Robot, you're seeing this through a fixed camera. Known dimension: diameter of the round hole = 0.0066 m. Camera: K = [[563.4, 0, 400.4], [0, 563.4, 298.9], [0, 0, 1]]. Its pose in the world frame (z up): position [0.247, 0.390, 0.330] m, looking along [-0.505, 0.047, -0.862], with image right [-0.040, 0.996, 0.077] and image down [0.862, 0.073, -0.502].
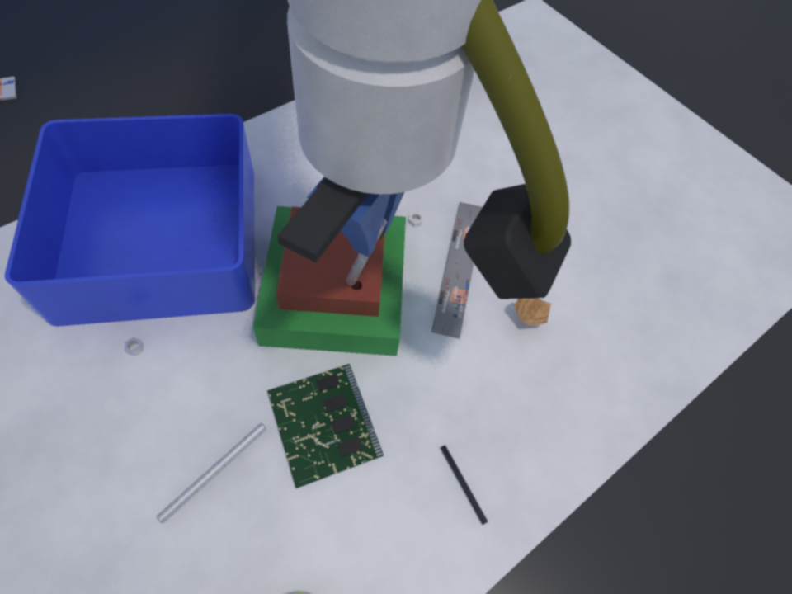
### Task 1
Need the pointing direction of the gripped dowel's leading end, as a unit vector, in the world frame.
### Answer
[-0.11, -0.21, -0.97]
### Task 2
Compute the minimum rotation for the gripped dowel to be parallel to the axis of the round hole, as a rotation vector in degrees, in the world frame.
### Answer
[12, -6, 0]
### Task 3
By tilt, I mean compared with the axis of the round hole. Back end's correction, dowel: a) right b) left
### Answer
b
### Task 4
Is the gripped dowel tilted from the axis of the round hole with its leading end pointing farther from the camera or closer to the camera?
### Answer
farther
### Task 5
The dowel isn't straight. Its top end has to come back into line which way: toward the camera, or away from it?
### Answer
away
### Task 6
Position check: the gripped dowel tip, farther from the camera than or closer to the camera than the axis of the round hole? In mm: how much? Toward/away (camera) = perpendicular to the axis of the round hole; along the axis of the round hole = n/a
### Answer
farther, 0.6 mm
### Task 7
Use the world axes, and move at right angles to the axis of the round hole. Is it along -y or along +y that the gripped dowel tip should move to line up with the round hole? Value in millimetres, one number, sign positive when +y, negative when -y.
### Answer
3.7
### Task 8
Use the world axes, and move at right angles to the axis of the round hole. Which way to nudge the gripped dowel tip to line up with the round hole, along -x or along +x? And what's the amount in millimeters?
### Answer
+x, 0.3 mm
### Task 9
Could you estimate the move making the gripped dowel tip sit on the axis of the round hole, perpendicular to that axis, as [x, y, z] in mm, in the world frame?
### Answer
[0.3, 3.7, 0.0]
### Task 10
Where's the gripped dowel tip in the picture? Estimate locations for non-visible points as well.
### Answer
x=350, y=281
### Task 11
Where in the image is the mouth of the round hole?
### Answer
x=356, y=285
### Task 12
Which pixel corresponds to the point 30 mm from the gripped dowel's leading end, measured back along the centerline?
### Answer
x=361, y=259
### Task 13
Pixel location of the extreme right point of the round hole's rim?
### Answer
x=362, y=285
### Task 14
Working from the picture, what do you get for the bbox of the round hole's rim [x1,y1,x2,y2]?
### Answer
[351, 280, 362, 289]
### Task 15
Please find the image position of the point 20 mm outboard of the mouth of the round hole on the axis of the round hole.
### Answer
x=357, y=266
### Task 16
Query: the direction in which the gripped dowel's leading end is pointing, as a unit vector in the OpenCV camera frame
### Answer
[-0.28, 0.38, 0.88]
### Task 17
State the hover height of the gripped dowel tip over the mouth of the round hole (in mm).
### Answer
3.0 mm
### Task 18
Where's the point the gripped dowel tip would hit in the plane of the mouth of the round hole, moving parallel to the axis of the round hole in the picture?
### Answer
x=350, y=284
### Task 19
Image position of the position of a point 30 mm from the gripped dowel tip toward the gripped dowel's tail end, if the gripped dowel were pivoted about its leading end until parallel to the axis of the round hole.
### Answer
x=350, y=252
